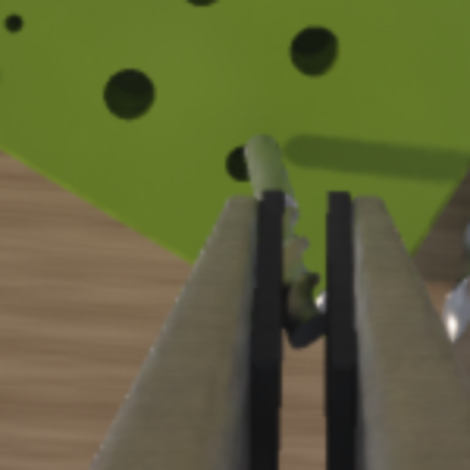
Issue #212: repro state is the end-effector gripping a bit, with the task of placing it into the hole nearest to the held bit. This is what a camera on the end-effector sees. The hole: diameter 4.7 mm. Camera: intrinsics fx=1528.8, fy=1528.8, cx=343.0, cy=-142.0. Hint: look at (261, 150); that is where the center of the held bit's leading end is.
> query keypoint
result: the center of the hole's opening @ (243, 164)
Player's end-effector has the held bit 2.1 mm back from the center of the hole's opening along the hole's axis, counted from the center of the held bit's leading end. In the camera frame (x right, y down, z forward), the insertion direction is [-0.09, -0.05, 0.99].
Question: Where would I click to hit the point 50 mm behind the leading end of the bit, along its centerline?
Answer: (296, 277)

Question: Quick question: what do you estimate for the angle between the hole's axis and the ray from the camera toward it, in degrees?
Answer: 14.1°

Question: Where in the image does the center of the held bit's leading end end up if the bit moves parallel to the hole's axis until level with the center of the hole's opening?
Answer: (261, 146)

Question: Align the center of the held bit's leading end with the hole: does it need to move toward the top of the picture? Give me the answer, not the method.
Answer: No

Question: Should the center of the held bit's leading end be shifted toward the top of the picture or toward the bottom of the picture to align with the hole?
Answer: Down

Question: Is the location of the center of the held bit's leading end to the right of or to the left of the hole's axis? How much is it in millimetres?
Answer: Right, 2.3 mm

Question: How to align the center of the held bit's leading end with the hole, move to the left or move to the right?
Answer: Left
